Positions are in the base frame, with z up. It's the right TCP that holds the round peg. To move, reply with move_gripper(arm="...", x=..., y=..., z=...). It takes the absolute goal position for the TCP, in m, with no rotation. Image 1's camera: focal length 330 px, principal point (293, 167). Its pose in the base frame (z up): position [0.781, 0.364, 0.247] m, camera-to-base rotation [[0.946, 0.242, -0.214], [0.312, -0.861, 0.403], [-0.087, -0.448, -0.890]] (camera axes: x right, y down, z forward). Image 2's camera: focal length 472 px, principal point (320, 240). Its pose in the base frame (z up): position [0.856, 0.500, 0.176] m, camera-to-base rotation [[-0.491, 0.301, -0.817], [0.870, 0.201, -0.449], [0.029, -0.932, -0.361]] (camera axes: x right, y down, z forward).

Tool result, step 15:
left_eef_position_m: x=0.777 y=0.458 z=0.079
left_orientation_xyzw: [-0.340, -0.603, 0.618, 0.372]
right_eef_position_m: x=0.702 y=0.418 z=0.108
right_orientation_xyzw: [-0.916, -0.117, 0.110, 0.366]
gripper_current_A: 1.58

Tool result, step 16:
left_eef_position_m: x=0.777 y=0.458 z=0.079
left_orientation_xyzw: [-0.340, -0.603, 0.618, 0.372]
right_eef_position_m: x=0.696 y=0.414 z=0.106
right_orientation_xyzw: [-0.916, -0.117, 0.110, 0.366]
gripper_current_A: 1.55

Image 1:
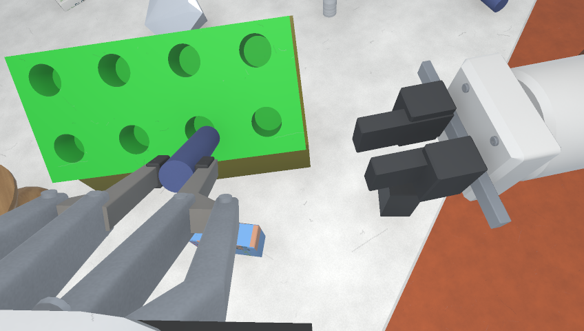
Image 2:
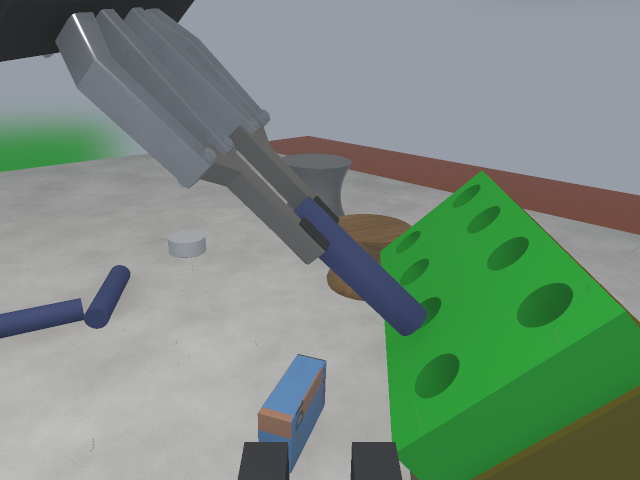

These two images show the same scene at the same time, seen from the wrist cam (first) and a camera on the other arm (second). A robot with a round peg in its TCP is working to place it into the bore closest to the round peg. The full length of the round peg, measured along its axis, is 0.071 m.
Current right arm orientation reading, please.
[-0.916, -0.117, 0.110, 0.366]
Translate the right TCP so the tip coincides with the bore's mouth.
move_gripper(arm="right", x=0.690, y=0.416, z=0.108)
